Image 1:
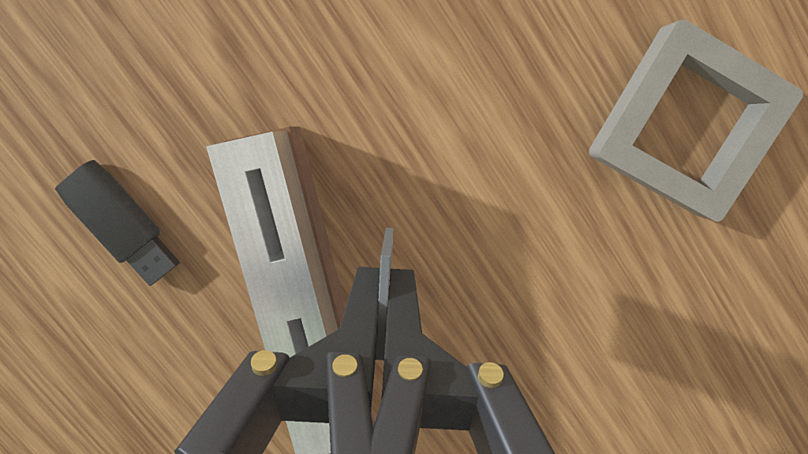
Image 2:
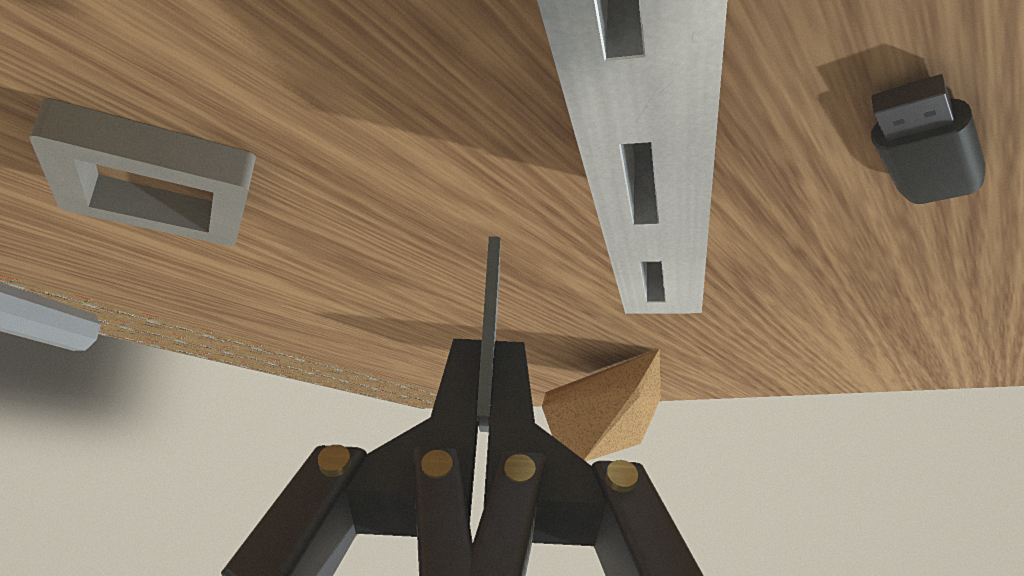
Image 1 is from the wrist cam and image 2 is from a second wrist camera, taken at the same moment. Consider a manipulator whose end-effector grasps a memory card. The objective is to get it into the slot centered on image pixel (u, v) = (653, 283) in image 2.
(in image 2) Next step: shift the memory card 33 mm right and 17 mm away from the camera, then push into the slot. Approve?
Not yet. Roll the memory card 16° counterclockwise, as seen from its back end. Then make that move, and guide it straight in.
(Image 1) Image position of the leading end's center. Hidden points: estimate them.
[387, 269]
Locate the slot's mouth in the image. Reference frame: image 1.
[265, 216]
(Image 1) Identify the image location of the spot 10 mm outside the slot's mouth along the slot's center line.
[255, 223]
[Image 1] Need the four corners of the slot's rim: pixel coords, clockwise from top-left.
[245, 171], [260, 168], [284, 259], [270, 262]
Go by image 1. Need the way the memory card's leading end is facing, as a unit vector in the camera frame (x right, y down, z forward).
[0.00, -0.19, 0.98]
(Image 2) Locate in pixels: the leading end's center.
[494, 259]
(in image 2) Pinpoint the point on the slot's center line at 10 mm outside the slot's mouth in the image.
[653, 328]
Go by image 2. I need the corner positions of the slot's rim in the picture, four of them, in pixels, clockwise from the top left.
[640, 262], [661, 261], [665, 302], [647, 302]
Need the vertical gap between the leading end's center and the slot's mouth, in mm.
2 mm
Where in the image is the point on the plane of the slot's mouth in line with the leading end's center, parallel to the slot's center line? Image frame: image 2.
[495, 249]
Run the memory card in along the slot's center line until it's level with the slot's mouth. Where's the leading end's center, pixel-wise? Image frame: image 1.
[387, 267]
